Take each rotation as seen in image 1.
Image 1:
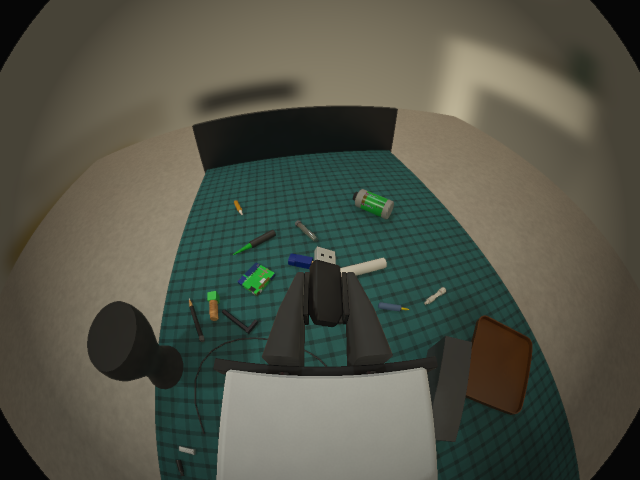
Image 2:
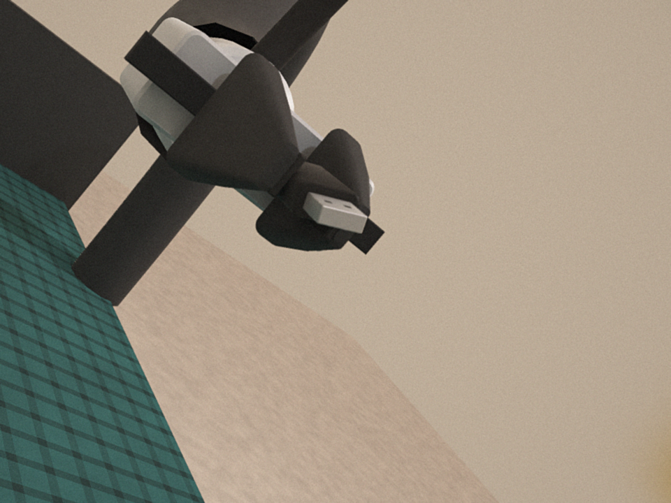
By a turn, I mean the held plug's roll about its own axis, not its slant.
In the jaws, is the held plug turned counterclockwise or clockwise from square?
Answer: Clockwise

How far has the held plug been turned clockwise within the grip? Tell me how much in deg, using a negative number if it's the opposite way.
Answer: 23

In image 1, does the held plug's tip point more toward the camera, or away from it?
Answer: Away
